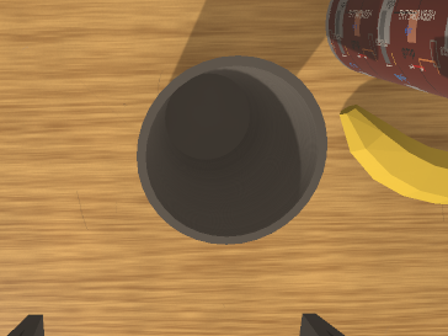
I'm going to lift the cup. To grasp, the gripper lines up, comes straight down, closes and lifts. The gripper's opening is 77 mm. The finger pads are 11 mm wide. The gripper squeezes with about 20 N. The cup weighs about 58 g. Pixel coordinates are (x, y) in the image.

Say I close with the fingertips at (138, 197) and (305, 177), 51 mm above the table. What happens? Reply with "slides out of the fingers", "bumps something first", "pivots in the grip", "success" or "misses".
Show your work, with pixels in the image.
Way in: clear.
The fingers overlap it by 37 mm from their tips.
Width at the pads: 66 mm
Once gripped, the pads press on it about 20° from head-on.
Weight: about 58 g
Center of mass: (216, 132), 24 mm horizontally from the middle of where it's gripped
The pads can hold that.
Answer: success
